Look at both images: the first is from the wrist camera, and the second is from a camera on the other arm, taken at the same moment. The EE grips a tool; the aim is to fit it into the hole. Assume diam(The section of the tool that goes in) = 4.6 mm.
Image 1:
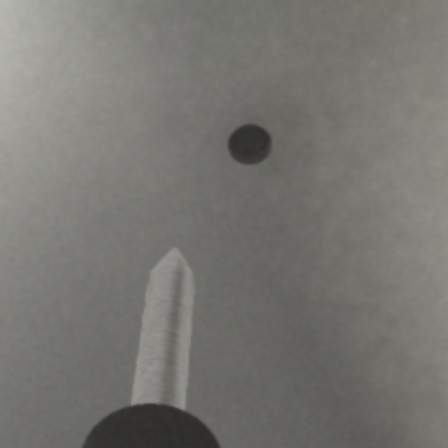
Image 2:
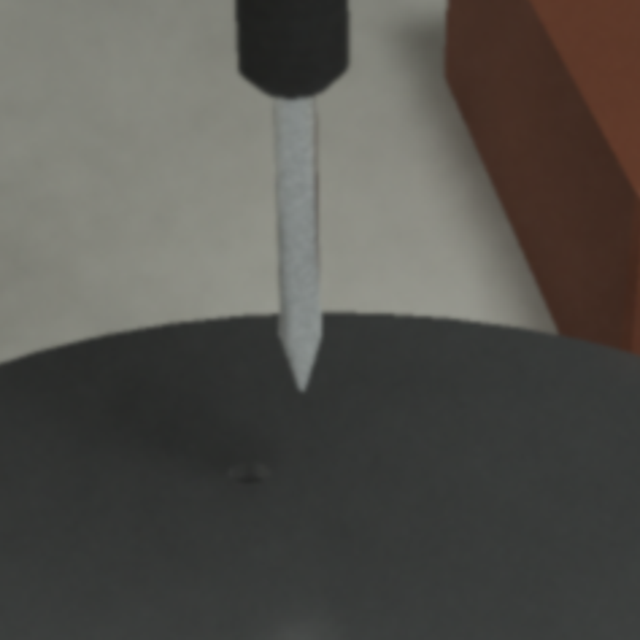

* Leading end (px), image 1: (175, 250)
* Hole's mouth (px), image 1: (249, 144)
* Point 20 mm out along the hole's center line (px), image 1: (261, 226)
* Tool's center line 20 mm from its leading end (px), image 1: (164, 347)
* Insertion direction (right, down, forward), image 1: [-0.07, -0.37, 0.93]
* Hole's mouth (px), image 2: (249, 472)
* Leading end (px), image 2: (302, 388)
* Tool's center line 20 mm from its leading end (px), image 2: (297, 231)
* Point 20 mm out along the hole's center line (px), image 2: (247, 321)
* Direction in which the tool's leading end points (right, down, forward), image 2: [0.05, 0.75, 0.66]
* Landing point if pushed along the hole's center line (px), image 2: (301, 505)
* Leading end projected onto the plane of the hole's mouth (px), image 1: (173, 185)
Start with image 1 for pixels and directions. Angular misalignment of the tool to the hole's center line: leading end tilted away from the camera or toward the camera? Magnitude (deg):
2 degrees away
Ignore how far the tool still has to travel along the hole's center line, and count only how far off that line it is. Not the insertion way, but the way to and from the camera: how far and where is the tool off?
4.2 mm too far from the camera
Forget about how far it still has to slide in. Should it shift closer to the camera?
Yes
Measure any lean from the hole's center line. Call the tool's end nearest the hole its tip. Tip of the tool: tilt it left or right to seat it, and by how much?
Left by 3°
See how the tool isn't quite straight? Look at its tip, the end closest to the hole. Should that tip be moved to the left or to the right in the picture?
Left
